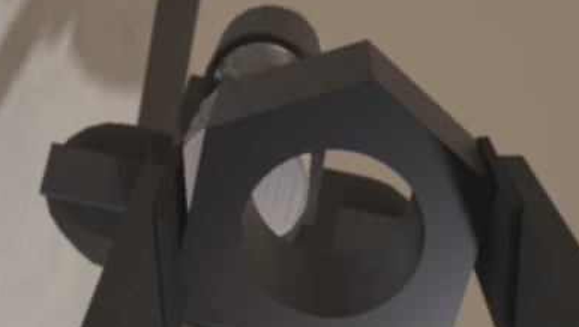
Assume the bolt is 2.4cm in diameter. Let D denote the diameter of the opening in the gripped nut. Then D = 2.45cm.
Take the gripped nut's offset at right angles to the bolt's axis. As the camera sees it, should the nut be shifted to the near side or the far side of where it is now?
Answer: the far side
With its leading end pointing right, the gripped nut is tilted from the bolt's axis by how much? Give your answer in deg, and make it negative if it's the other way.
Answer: 0
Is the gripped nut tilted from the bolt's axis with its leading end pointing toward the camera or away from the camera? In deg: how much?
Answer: toward, 3°
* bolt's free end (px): (239, 186)
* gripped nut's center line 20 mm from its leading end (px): (332, 235)
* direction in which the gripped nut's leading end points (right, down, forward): [0.03, -0.39, 0.92]
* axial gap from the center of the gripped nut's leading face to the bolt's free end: 20 mm
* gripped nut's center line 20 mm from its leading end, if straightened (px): (332, 227)
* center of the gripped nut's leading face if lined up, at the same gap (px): (230, 227)
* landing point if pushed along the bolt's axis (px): (330, 143)
